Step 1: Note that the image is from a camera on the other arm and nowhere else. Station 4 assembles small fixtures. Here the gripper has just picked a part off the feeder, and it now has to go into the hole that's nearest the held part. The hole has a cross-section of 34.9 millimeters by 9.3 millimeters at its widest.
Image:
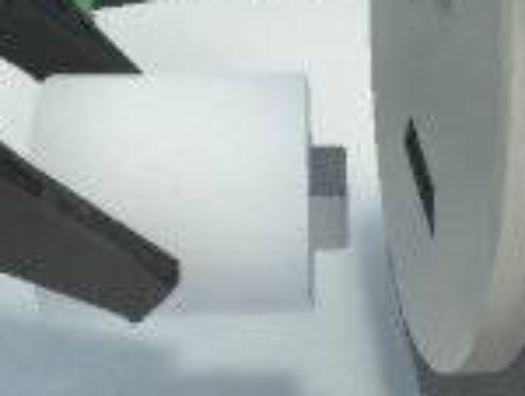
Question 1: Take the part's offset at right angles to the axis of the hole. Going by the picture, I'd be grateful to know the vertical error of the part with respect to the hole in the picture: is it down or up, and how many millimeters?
Down, 3 mm
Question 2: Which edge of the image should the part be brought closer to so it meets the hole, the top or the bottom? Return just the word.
top
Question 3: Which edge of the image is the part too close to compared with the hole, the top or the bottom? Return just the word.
bottom
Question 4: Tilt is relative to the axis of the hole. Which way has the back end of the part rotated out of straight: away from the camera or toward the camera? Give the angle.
Away from the camera, 7°
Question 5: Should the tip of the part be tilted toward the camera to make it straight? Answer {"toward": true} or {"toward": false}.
{"toward": false}
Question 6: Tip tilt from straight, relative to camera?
7° toward the camera.
